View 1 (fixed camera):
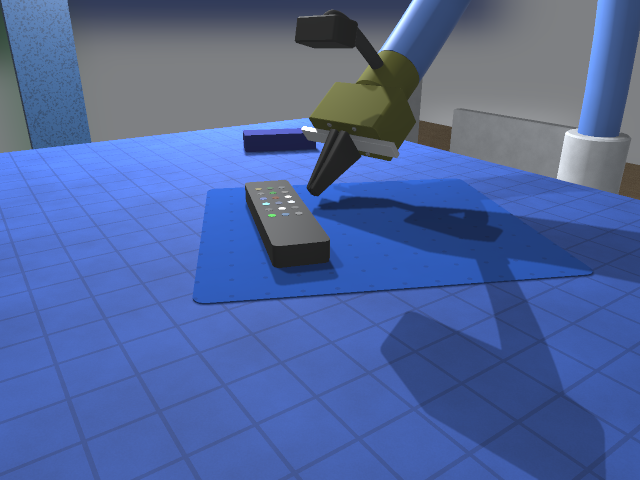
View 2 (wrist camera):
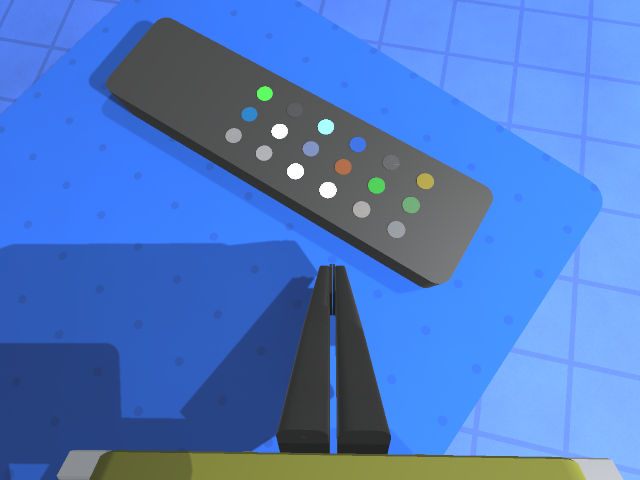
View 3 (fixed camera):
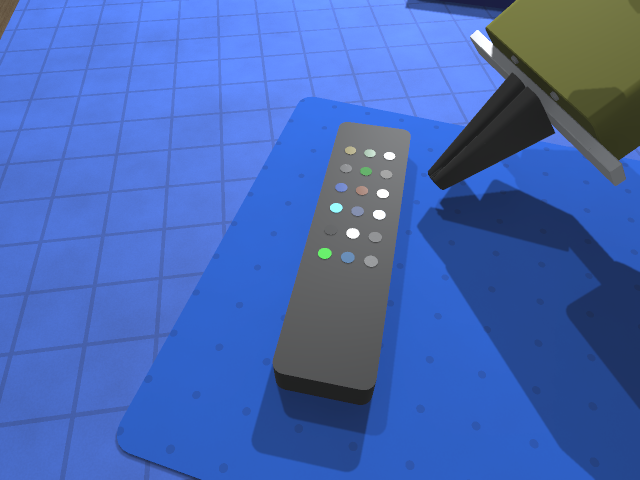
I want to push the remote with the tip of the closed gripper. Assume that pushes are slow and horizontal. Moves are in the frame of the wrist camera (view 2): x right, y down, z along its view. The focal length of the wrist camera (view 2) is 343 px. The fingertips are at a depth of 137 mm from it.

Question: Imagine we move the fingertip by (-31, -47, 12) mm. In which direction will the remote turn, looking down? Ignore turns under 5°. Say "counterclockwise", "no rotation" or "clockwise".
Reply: no rotation
